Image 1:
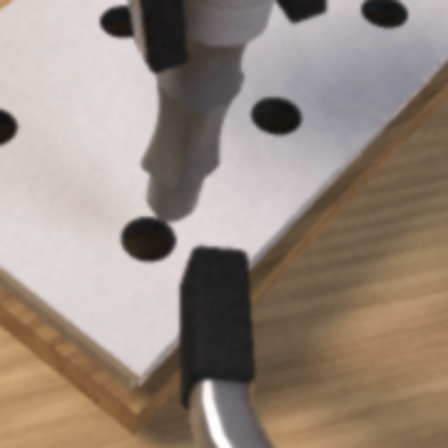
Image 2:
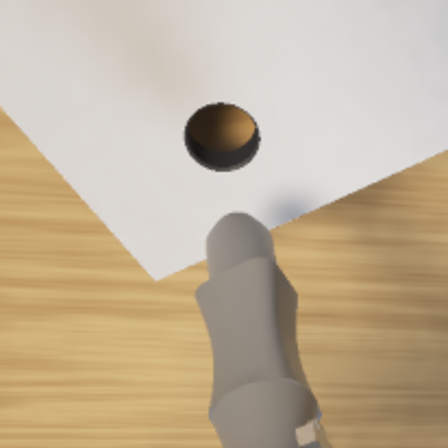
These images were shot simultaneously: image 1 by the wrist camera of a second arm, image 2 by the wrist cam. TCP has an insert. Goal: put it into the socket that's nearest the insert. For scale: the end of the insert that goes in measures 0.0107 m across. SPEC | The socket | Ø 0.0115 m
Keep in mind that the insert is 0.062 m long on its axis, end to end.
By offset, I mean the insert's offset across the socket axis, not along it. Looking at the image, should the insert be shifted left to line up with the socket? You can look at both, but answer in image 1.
Yes

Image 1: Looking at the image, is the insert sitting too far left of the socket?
No

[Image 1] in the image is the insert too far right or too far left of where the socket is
too far right

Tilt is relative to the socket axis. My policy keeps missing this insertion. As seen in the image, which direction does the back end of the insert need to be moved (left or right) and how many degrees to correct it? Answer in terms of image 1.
Left, 3 degrees

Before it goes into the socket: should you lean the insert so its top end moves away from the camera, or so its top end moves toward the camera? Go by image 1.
toward

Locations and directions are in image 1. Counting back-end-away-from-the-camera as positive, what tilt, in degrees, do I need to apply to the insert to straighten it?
-2 degrees

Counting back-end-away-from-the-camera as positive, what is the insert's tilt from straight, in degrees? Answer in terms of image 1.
2 degrees

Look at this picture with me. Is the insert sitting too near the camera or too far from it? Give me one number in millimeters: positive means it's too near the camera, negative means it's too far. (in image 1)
+3.2 mm
